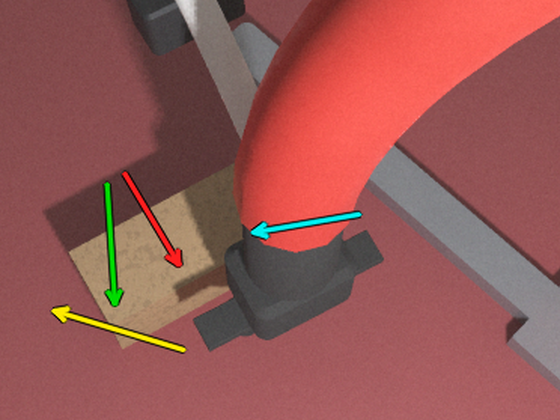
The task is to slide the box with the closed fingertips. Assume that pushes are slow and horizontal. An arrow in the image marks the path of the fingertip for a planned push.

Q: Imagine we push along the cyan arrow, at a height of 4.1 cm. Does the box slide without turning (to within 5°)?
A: Yes.
